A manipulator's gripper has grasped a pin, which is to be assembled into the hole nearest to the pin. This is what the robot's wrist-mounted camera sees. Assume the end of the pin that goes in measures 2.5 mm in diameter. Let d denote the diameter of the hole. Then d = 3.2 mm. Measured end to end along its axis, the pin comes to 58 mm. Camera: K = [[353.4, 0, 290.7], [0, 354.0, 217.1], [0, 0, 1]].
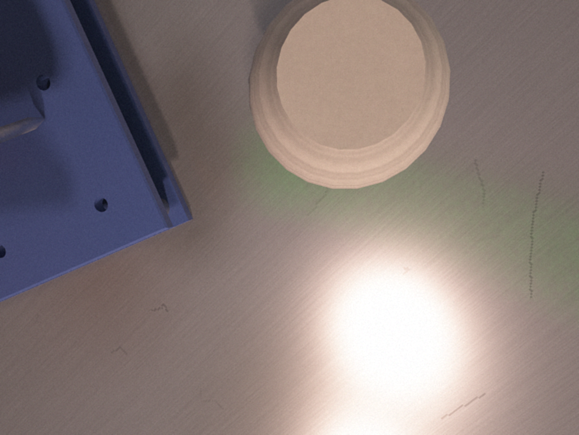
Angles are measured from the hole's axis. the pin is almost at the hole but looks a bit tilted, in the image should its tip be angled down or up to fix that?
its tip should be angled down.
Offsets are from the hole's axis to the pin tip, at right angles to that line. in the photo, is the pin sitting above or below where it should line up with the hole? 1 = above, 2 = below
2
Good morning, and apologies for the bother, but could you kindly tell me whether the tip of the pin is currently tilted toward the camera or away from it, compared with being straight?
Away
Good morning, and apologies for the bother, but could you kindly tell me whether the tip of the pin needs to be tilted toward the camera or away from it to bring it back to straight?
Toward
